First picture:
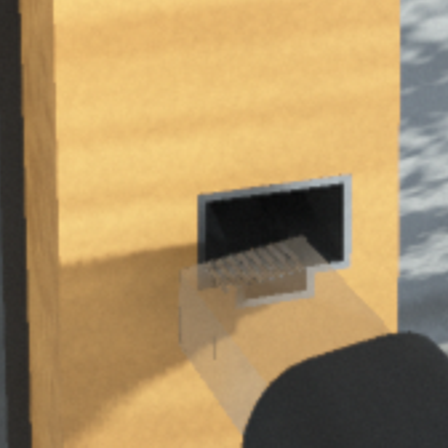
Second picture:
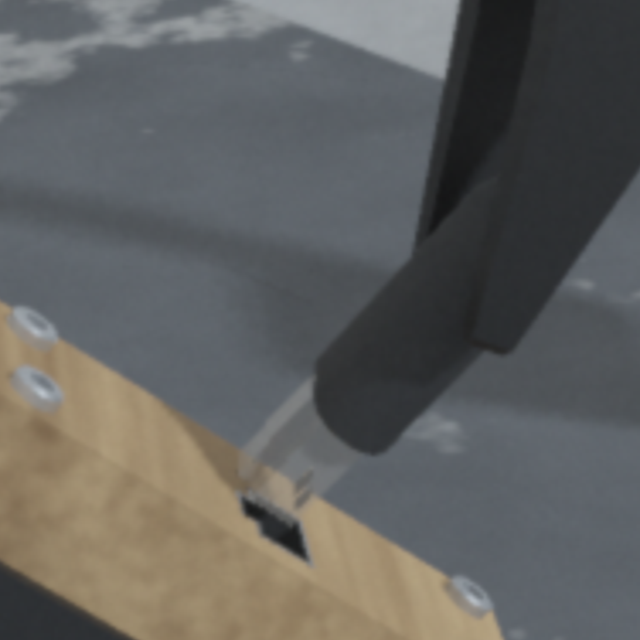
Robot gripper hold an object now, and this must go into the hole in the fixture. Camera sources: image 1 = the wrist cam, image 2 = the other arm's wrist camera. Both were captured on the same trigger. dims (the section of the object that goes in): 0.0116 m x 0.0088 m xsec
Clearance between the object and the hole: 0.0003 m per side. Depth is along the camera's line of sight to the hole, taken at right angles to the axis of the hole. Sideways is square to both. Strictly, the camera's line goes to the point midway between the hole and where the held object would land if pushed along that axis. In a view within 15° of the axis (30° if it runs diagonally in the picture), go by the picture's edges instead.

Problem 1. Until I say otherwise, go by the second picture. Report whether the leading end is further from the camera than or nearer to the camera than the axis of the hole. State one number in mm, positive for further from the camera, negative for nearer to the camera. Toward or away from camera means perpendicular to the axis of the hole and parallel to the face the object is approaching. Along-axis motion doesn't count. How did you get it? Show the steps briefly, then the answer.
The second picture: leading end at (271, 487), hole at (280, 527)
The first picture: leading end at (240, 288), hole at (275, 231)
Let g be the gap along the axis, d the offset away from the second picture's camera, and s the offset to the right in the second picture
s ≈ -4.0 mm
In the second picture it looks 3.2 mm out along the axis: 0.95 g + 0.3 d = 3.2
In the first picture it looks 2.2 mm out along the axis: 0.63 g - 0.56 d - 0.53 s = 2.2
Solving: g = 2.5 mm, d = 2.7 mm
Answer: 2.7

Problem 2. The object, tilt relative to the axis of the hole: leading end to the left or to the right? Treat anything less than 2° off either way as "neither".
left

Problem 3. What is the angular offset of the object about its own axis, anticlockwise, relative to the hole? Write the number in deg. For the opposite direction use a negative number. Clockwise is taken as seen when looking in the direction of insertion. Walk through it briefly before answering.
Across its leading end, its midline runs from (243, 469) to (298, 506)
Matched to the hole, that would run from (243, 470) to (298, 505)
So it's rolled about 1° clockwise
Answer: -1

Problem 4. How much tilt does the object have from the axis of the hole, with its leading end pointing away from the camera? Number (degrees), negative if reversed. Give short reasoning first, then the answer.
If it were straight, the object would be seen about 73° from end-on
It's seen about 63° from end-on
Its rear end leans 73 - 63 = 10° nearer to the camera, so its leading end points further from the camera
Answer: 10
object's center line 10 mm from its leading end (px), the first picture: (306, 369)
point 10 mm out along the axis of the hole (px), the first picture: (318, 313)
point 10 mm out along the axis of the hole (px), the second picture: (329, 466)
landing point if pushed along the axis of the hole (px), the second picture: (259, 503)
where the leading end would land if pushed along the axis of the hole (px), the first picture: (230, 267)

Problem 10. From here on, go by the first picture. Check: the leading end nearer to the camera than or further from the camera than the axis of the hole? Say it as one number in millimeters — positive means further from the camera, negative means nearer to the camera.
0.9
